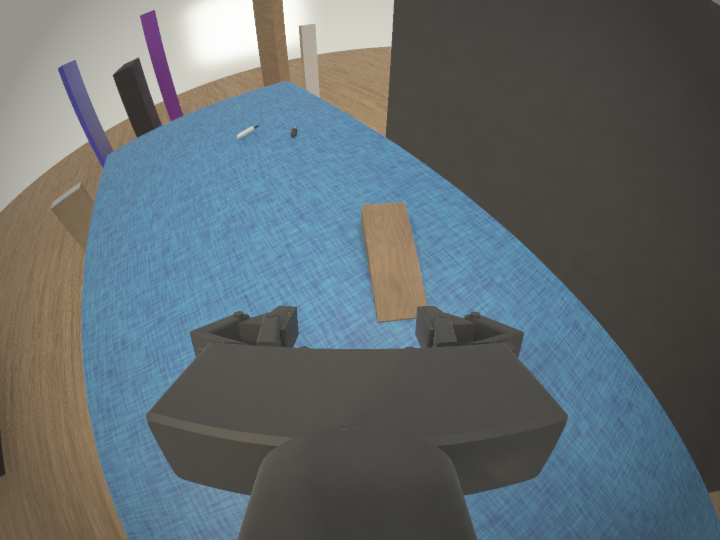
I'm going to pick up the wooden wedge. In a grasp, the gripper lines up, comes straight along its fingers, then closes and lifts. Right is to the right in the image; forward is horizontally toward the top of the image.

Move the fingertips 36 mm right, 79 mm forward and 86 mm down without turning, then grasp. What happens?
It's held firmly, and lifts cleanly.

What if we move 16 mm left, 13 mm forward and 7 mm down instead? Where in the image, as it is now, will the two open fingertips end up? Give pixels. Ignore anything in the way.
[274, 304] and [381, 305]

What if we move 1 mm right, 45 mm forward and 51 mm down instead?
[317, 294] and [398, 294]

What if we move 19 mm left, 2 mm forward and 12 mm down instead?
[267, 325] and [375, 327]

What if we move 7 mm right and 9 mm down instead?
[314, 328] and [425, 328]
